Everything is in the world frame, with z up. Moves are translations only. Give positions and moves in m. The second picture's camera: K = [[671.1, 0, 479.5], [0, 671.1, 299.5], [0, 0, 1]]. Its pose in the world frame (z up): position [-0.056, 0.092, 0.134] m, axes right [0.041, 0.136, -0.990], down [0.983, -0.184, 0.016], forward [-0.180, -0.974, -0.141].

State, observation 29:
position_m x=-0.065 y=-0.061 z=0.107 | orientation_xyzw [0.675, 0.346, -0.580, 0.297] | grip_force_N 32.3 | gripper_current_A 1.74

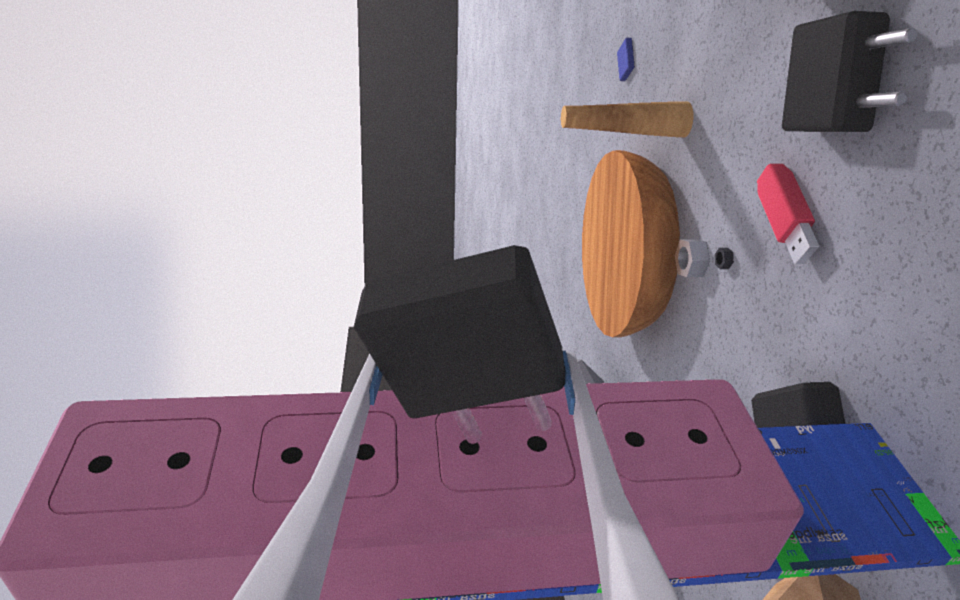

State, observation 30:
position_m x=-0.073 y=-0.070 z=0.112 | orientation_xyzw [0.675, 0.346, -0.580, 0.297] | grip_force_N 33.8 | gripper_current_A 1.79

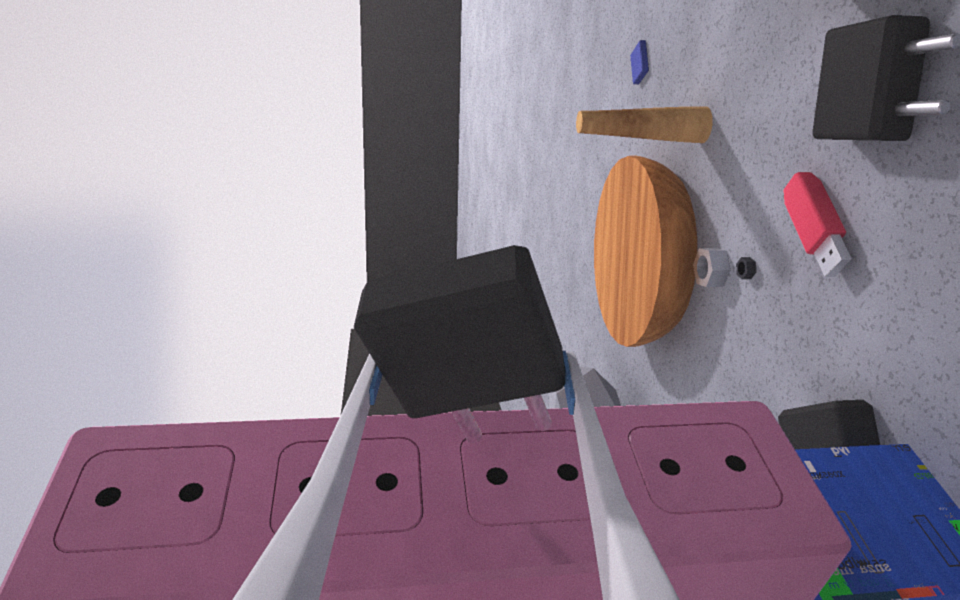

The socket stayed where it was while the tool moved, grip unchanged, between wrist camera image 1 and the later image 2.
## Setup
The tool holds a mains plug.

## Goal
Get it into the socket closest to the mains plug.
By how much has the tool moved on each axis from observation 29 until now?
x=-0.008 y=-0.009 z=0.005
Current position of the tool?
x=-0.073 y=-0.070 z=0.112
